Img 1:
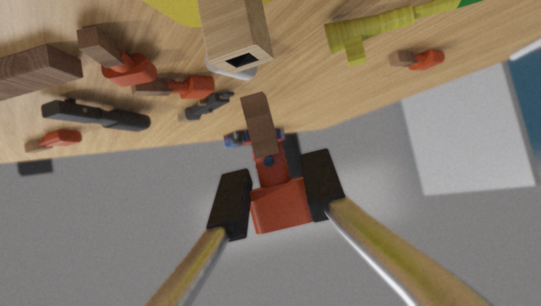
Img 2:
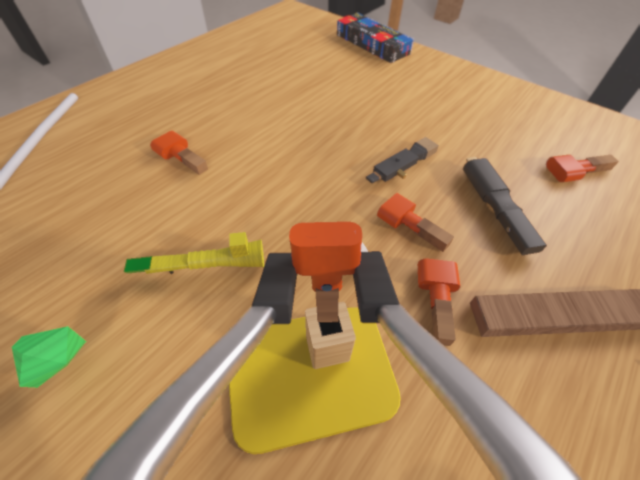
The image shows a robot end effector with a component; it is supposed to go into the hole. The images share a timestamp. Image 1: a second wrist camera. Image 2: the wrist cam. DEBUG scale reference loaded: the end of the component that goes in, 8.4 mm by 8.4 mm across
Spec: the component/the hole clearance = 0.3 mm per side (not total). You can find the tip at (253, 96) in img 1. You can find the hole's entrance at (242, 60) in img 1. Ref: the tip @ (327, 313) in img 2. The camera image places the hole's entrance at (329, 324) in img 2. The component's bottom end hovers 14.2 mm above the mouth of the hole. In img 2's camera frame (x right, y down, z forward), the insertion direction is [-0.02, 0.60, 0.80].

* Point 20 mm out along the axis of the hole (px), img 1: (252, 113)
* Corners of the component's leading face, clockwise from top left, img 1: (240, 97), (262, 91), (265, 94), (244, 100)
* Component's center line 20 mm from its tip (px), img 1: (267, 150)
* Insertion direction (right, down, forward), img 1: [-0.20, -0.98, 0.10]
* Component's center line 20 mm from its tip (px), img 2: (326, 284)
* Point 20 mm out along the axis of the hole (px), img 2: (331, 303)
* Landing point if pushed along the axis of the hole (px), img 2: (326, 327)
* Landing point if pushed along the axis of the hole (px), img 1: (245, 58)
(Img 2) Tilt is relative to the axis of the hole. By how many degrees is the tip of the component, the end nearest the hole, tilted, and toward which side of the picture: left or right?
3.3° to the right
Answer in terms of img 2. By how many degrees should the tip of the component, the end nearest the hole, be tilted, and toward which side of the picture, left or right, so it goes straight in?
3.3° to the left
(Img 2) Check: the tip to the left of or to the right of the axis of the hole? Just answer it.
Left
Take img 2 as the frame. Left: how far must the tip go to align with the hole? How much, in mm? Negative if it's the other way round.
-1.4
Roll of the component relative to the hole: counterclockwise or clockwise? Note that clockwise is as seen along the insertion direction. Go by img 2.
Clockwise
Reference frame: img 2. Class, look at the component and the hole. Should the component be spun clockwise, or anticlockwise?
anticlockwise
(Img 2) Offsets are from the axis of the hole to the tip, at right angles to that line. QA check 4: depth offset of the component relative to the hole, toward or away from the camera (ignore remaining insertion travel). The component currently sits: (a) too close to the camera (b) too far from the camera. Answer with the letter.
a
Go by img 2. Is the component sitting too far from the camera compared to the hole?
No
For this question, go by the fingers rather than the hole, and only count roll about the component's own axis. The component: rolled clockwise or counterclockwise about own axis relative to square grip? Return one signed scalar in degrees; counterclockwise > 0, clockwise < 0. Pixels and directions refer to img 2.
0.0
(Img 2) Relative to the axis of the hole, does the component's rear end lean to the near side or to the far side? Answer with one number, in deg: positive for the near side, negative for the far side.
-4.9
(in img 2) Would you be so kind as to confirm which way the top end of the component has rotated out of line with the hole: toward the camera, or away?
Away
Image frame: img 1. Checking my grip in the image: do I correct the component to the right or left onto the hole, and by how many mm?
Left, 1.3 mm
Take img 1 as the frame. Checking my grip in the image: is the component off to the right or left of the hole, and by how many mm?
Right, 1.3 mm
